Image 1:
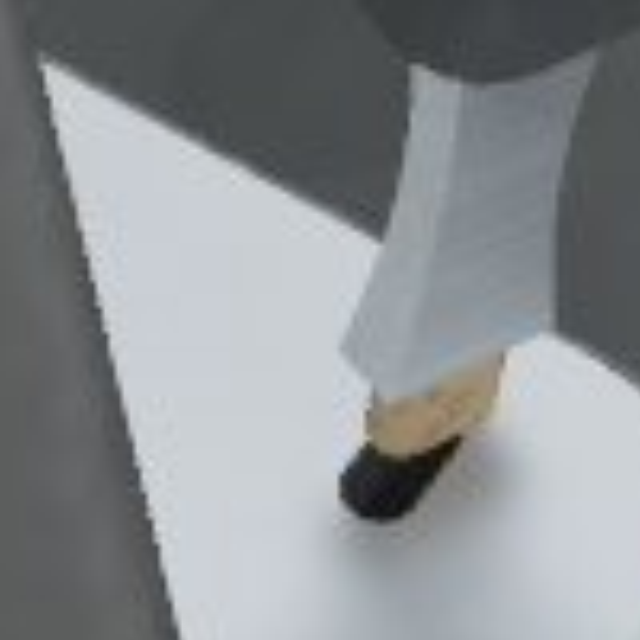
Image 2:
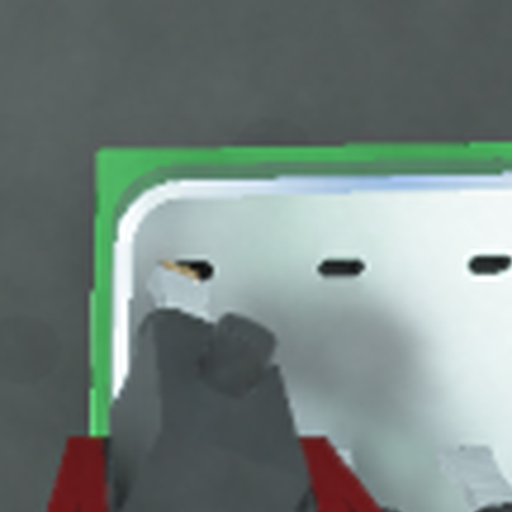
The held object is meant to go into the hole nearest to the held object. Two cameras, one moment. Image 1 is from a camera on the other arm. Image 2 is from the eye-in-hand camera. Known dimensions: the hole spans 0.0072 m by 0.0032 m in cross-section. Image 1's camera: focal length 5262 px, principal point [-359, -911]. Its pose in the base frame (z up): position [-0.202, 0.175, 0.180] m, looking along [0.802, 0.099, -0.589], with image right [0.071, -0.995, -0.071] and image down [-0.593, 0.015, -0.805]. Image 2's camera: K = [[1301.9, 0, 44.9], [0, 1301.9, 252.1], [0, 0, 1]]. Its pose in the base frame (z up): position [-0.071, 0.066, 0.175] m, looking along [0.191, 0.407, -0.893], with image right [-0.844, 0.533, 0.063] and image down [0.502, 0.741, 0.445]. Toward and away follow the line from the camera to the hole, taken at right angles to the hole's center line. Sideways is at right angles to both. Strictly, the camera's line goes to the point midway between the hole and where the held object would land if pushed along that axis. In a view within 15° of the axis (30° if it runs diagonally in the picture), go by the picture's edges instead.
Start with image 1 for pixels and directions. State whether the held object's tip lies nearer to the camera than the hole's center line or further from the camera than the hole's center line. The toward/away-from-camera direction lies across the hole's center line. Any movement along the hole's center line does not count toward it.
further
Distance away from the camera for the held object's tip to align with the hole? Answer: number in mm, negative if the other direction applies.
-2
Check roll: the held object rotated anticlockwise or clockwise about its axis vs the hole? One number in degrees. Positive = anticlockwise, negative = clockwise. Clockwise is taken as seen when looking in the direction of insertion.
-22
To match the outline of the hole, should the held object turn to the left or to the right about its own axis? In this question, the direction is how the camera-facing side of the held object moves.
right
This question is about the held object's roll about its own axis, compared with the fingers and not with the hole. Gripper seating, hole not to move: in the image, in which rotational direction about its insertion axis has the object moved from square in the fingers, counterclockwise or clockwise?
Clockwise
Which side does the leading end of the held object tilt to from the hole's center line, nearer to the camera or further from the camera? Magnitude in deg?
nearer, 5 deg
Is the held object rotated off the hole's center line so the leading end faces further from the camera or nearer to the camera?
nearer
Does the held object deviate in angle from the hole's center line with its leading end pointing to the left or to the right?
left
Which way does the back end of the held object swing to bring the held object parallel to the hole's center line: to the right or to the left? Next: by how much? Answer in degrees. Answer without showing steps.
left, 3 deg
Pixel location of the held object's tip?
[428, 418]
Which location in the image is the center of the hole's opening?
[401, 459]
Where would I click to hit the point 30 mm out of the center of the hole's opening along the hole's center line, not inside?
[459, 3]
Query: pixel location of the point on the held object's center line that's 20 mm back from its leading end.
[498, 96]
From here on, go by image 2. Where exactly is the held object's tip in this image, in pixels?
[177, 273]
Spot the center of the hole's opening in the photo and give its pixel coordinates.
[191, 271]
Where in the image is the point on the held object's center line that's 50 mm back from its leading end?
[198, 425]
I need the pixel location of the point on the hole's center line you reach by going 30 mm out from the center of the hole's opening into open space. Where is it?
[227, 356]
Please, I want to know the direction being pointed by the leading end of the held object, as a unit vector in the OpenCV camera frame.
[0.04, -0.36, 0.93]
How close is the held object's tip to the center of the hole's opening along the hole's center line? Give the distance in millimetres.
0 mm
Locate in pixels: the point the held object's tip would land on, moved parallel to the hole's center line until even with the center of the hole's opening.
[176, 271]
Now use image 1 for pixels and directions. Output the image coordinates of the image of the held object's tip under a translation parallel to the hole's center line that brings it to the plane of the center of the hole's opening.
[427, 425]
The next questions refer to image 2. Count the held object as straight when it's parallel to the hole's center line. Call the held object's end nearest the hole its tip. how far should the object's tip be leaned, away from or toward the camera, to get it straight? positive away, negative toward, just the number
-3°
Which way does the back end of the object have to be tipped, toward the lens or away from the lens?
Away from the lens
